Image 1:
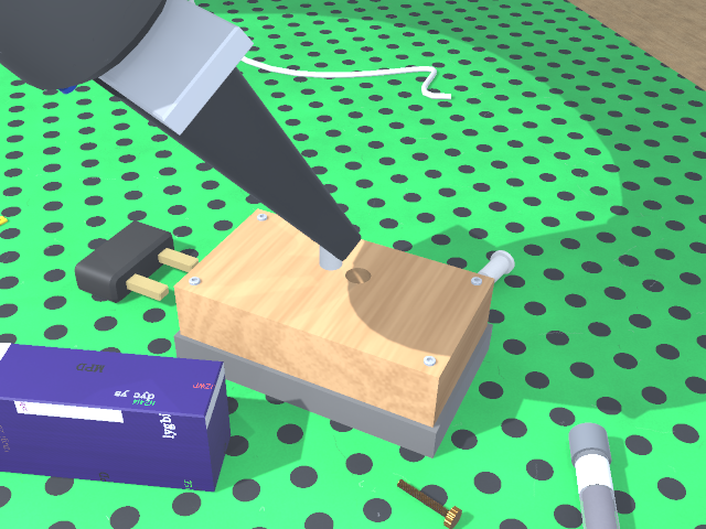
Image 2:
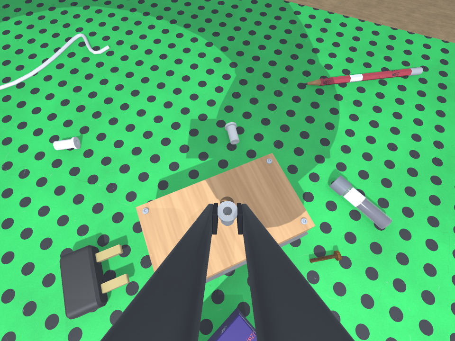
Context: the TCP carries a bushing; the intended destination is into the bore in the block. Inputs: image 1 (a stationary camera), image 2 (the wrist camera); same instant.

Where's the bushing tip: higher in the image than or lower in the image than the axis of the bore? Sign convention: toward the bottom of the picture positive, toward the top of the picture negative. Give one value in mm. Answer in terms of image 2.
13.8

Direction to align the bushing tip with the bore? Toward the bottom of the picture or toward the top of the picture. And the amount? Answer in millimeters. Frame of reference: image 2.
up, 13.8 mm
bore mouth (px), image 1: (358, 275)
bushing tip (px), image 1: (330, 263)
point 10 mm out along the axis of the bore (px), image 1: (358, 254)
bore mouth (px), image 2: (227, 203)
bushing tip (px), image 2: (227, 219)
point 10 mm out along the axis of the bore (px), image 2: (227, 198)
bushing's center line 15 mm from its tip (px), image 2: (227, 212)
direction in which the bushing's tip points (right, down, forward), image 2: [0.00, 0.42, 0.91]
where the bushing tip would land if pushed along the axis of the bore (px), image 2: (227, 223)
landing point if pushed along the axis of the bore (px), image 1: (330, 290)

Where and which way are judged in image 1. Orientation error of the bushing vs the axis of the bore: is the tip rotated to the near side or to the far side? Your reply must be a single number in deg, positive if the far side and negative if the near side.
0

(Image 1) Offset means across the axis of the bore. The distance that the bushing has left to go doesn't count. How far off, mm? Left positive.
10.2 mm

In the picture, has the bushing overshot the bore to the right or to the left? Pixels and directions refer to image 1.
It has overshot to the left.
